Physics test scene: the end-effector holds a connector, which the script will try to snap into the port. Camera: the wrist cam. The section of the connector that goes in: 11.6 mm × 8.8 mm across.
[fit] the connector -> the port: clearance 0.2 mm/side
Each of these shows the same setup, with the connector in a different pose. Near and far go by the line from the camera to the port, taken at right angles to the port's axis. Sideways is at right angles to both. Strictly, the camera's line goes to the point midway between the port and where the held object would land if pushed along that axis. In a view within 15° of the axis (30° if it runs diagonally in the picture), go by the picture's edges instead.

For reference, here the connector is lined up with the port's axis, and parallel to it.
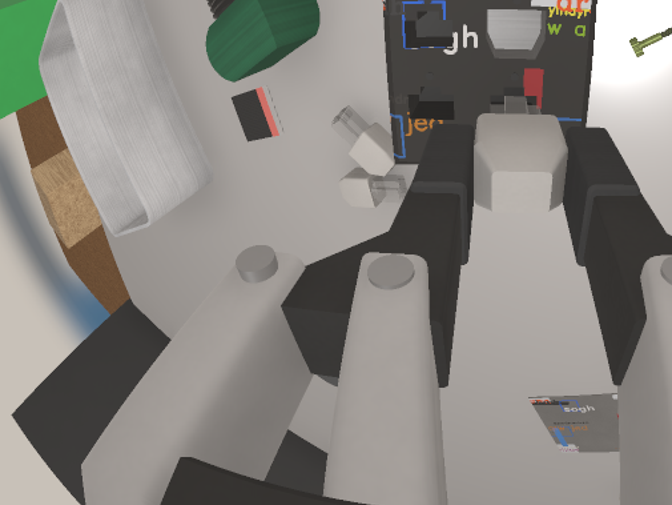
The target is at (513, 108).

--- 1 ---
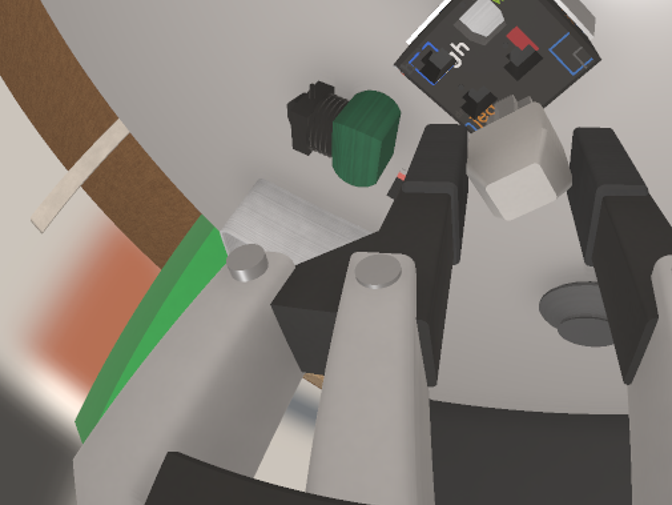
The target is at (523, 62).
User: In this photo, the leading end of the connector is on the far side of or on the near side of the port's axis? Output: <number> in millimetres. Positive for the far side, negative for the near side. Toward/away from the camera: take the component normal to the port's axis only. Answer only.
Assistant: +0.1
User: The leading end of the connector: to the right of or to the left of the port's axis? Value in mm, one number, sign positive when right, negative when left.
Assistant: -2.9

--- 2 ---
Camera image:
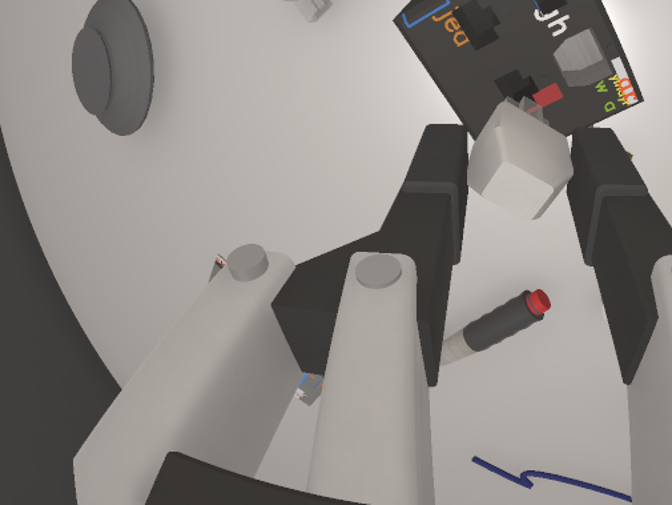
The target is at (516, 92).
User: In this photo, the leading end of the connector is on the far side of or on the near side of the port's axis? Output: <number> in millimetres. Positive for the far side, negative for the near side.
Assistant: +1.8
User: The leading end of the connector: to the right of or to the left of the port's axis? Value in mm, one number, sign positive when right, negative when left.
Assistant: +0.5

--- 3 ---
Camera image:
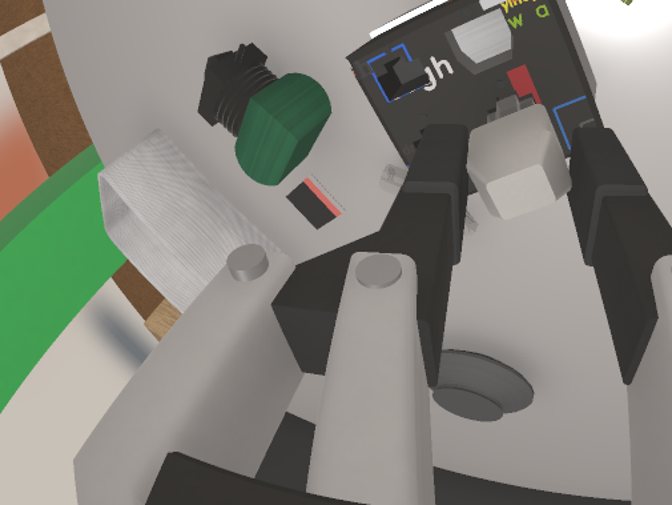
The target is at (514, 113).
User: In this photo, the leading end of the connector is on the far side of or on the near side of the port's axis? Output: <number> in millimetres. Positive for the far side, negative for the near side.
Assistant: 0.0
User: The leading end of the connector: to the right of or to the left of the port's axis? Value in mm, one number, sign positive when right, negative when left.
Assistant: -0.1

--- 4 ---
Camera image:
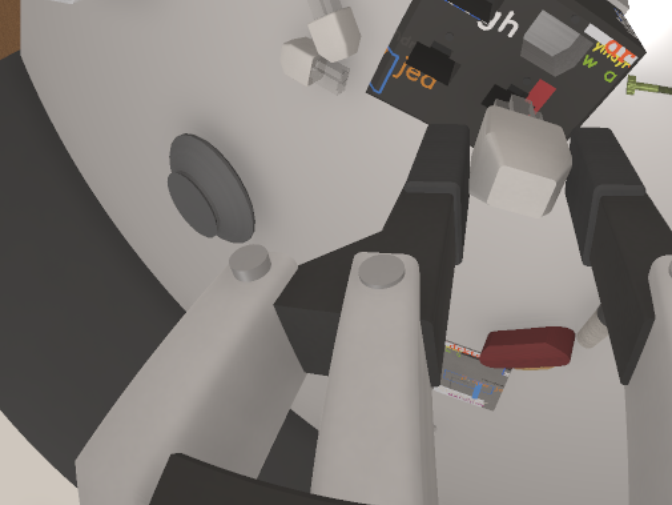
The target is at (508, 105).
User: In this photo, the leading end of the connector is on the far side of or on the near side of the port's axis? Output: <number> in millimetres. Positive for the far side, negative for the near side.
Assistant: +0.9
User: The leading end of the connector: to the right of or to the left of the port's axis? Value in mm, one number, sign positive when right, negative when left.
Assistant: +1.7

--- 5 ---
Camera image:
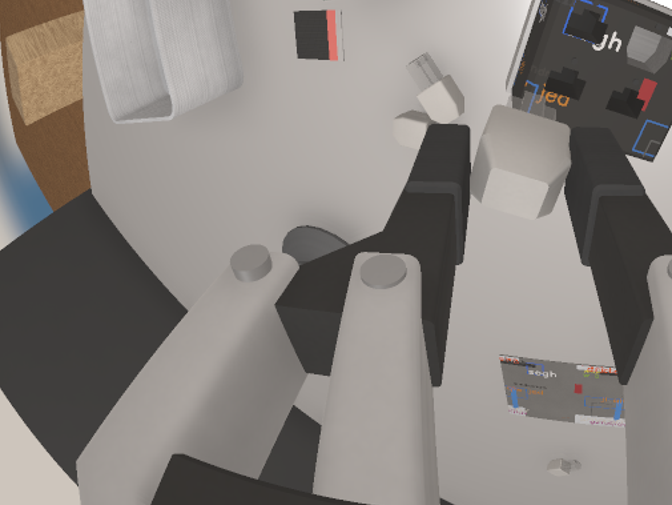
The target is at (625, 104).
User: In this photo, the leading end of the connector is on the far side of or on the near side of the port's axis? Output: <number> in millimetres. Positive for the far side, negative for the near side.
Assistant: -23.2
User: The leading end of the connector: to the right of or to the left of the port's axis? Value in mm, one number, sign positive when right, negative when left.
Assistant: -25.8
